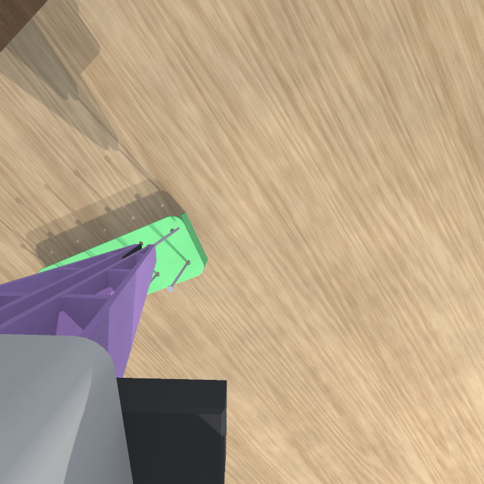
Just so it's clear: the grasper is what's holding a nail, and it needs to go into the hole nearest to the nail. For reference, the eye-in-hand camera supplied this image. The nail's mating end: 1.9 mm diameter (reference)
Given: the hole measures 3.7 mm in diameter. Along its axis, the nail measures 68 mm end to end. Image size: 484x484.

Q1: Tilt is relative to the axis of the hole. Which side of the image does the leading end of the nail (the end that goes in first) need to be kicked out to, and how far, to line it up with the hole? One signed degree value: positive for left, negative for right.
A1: 3°
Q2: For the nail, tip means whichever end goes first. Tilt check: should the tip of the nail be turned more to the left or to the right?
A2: left
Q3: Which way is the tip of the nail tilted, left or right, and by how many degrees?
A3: Right, 3 degrees
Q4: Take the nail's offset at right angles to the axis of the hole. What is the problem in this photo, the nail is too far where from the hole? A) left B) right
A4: B
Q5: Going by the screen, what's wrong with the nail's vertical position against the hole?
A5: It's high
